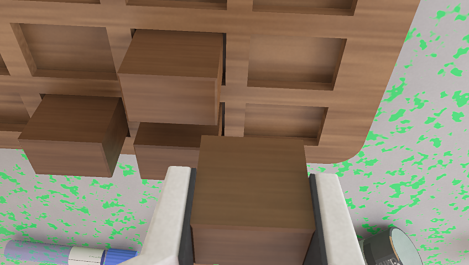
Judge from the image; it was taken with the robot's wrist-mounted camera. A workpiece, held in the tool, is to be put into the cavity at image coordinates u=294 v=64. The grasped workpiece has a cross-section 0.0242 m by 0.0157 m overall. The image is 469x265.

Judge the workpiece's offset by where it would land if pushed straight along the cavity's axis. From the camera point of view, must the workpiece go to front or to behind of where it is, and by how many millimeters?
To front, 7.3 mm
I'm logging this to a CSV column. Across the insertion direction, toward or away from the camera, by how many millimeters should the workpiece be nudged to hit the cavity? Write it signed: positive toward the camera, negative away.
7.3
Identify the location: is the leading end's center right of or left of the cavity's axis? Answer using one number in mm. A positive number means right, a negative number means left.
-13.4
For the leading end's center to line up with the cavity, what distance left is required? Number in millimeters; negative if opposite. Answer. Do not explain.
-13.4
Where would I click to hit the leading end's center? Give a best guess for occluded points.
x=250, y=157
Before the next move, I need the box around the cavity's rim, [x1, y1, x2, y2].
[246, 33, 347, 90]
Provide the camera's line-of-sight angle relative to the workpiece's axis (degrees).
48°
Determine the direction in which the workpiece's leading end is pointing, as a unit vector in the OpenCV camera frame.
[0.03, -0.70, 0.72]
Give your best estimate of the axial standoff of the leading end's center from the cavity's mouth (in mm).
29.2 mm
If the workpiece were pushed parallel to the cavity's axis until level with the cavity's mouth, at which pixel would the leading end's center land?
x=250, y=87
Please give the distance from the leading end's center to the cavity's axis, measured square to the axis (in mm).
15.2 mm
